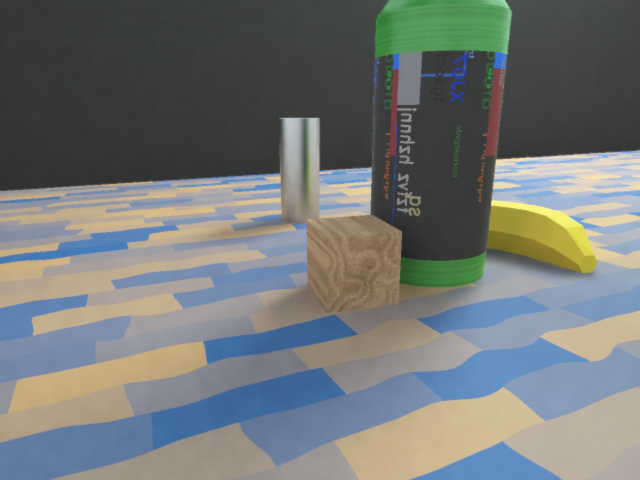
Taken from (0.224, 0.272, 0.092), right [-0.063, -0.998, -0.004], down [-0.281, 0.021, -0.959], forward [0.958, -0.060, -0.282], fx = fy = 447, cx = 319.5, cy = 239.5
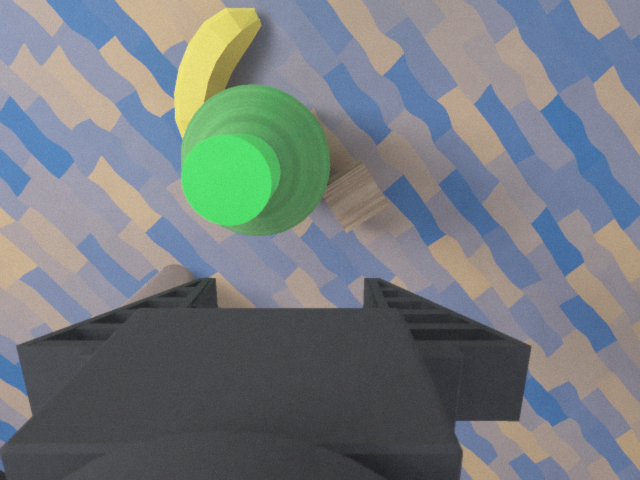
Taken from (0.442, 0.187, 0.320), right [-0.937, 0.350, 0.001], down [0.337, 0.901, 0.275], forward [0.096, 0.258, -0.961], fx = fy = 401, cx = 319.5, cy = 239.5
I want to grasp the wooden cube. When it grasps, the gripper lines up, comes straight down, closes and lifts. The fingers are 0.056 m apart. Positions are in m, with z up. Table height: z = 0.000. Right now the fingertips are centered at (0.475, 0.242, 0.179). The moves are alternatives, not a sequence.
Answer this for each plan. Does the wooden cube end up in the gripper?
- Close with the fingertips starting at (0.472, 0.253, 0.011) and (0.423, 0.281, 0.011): No
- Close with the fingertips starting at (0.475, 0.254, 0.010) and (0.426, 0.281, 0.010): No
